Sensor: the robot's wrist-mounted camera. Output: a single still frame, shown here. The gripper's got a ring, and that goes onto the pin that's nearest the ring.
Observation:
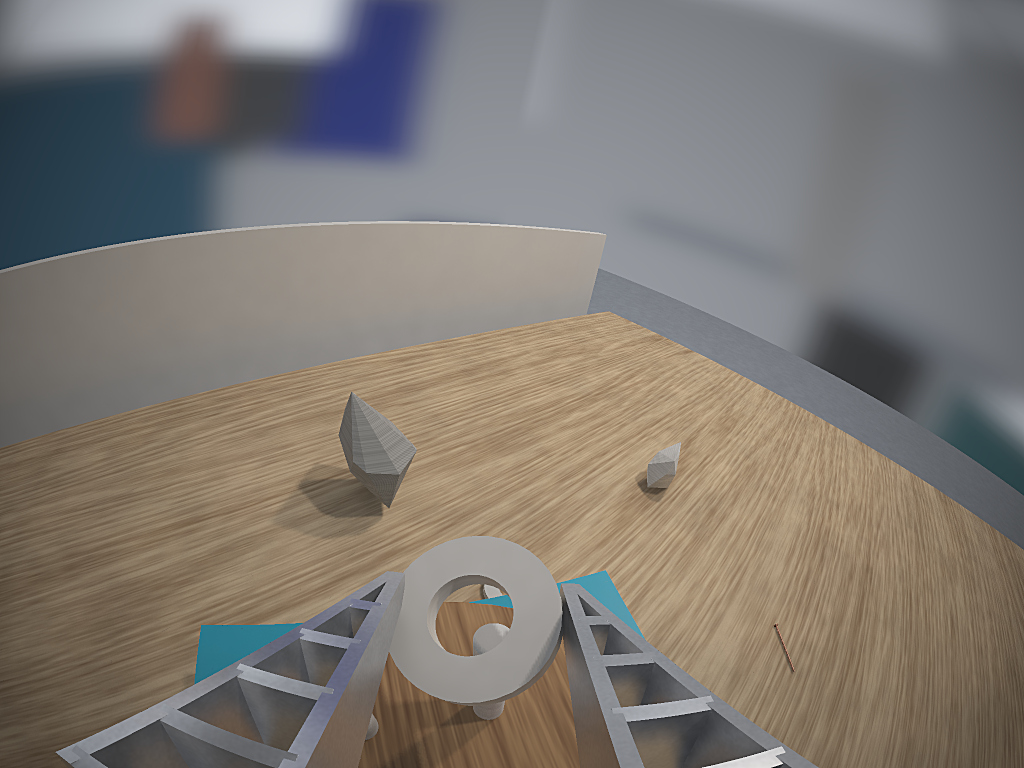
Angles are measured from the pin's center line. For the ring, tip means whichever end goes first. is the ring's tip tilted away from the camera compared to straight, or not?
yes
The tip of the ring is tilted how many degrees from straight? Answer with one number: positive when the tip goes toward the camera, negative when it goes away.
-12°
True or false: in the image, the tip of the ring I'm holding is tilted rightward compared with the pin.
True
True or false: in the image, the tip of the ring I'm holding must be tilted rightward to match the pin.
False
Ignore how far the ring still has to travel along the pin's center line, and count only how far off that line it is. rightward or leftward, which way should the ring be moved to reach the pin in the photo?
rightward
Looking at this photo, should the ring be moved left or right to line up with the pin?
It should be moved right.
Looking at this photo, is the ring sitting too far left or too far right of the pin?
It's sitting too far left.
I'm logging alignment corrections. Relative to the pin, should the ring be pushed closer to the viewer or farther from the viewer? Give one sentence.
It should be pushed farther from the viewer.
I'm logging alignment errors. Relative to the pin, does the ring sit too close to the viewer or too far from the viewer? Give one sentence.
It sits too close to the viewer.
